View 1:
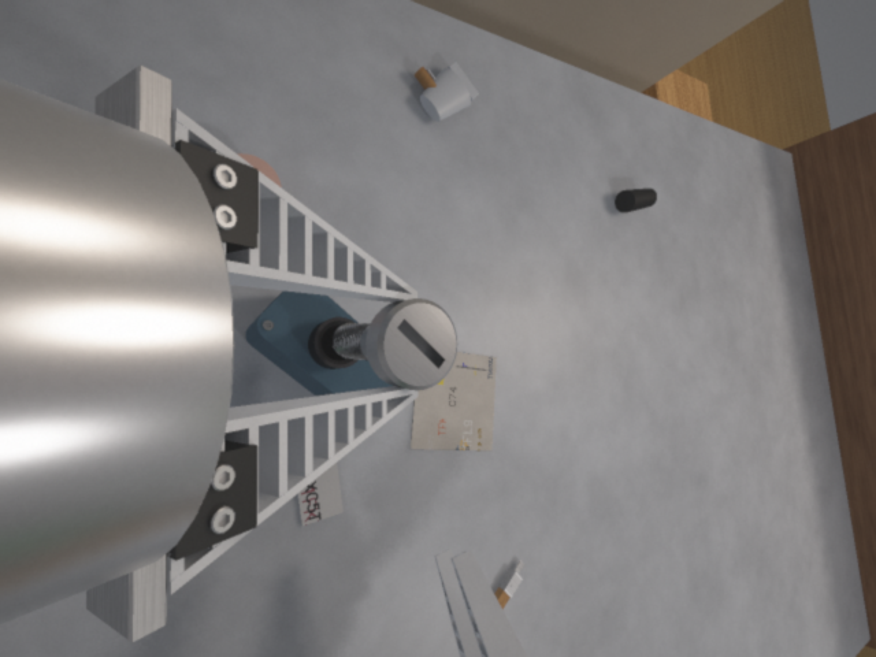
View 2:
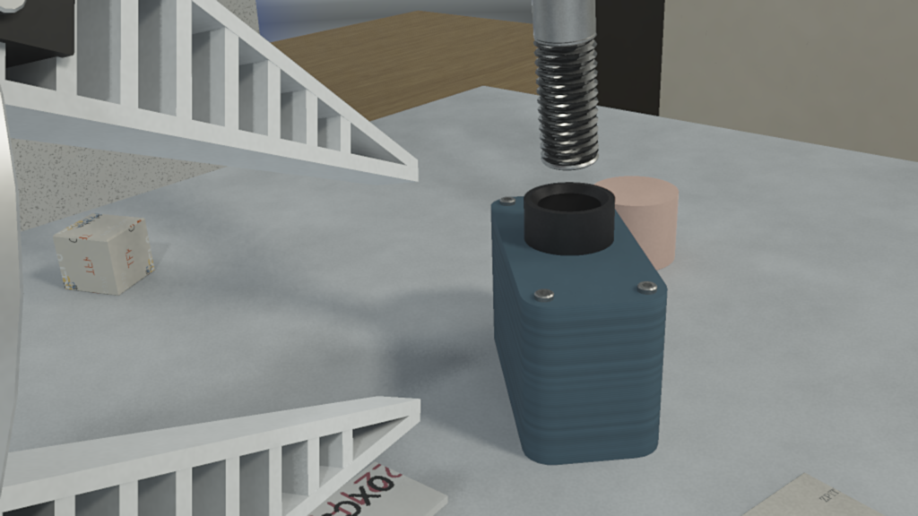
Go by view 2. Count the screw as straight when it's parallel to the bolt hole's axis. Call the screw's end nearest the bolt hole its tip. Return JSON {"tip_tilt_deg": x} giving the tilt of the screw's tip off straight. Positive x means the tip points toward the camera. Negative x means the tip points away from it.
{"tip_tilt_deg": -6}

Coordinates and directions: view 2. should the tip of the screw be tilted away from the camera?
no

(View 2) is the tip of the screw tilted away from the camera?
yes

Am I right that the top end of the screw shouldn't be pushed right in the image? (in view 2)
No

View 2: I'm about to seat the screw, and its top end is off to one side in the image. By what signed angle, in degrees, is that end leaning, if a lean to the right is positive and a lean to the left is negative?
-3°

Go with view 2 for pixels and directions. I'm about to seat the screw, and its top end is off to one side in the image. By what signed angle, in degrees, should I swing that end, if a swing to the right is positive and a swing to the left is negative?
3°
